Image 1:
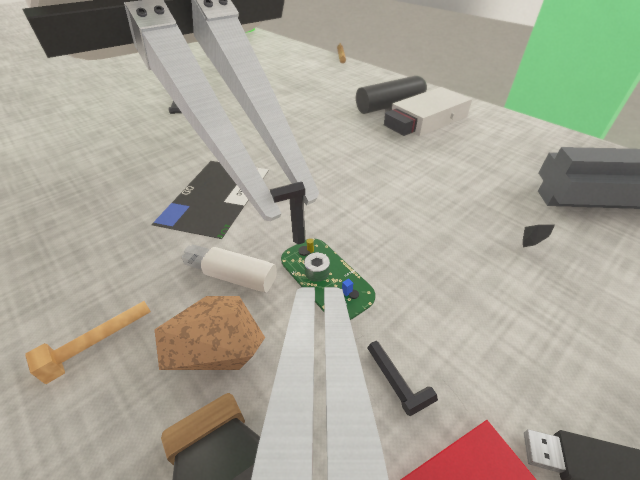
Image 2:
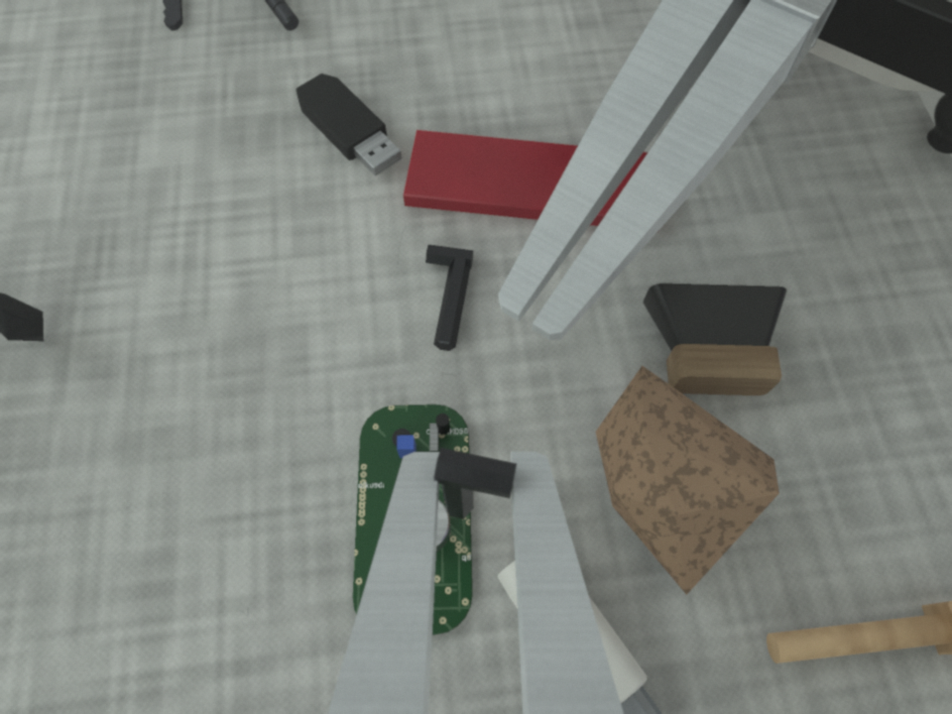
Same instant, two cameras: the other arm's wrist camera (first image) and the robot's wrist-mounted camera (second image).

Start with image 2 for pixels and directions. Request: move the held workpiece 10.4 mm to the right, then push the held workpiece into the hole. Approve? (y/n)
No. That move goes the wrong way. Twist the held workpiece 13.7° anticlockwise, as seen from its rear end. Shift the held workpiece 10.4 mm to the left. Then slide it straight in.
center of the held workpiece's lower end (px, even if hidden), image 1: [299, 240]
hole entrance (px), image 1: [316, 261]
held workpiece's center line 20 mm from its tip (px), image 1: [297, 210]
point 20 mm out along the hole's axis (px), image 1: [316, 236]
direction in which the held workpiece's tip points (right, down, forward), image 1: [0.01, 0.71, 0.70]
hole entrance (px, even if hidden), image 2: [421, 521]
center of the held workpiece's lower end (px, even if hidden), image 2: [459, 505]
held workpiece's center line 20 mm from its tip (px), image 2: [457, 484]
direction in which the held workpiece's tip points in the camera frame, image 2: [0.00, 0.41, 0.91]
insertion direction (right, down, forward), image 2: [0.00, 0.41, 0.91]
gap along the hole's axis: 22.6 mm
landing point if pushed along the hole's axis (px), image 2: [461, 523]
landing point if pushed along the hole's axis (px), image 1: [301, 268]
